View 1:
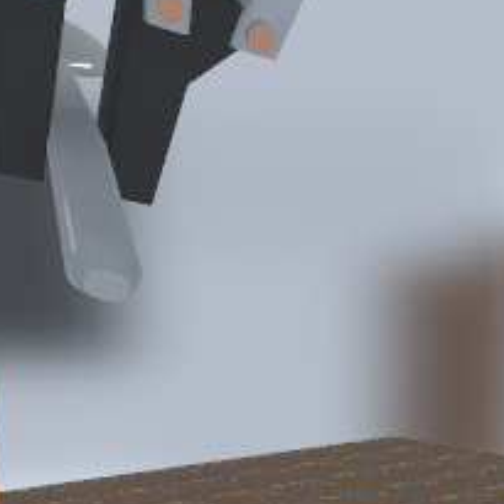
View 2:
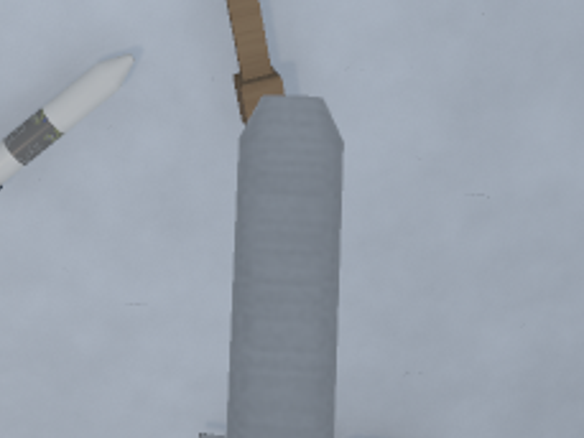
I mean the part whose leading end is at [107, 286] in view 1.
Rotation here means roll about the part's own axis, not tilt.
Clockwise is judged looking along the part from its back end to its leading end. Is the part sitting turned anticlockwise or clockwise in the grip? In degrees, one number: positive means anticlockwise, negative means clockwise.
5

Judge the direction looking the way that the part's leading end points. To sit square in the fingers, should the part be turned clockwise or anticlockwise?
Clockwise

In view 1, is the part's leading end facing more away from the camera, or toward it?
Toward
